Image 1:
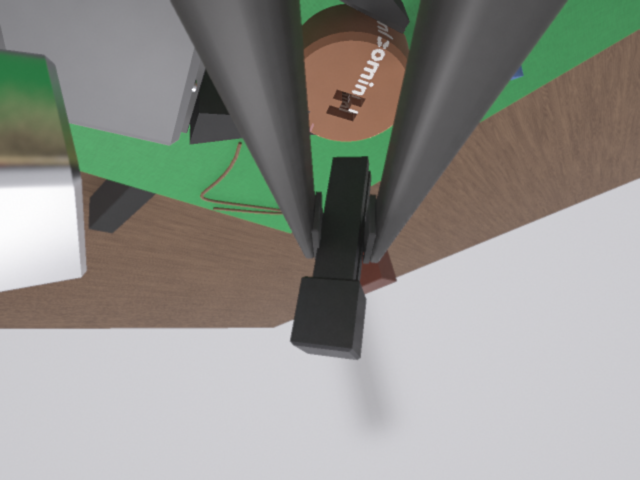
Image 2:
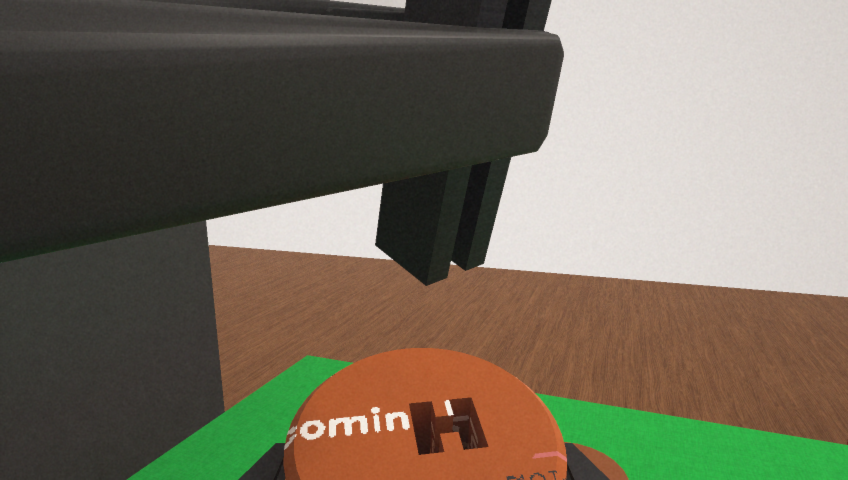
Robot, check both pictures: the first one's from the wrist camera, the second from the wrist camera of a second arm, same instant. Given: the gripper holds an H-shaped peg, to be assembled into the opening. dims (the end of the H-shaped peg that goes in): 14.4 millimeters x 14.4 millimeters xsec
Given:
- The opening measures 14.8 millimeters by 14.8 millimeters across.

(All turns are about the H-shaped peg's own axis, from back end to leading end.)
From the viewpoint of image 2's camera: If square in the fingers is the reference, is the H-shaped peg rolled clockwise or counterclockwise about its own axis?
counterclockwise

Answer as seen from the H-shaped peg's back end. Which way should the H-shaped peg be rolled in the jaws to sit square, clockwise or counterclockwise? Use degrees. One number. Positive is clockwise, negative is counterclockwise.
12

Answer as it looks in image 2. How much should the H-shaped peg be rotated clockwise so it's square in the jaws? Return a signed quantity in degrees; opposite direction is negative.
12

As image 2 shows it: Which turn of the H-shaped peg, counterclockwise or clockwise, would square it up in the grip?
clockwise
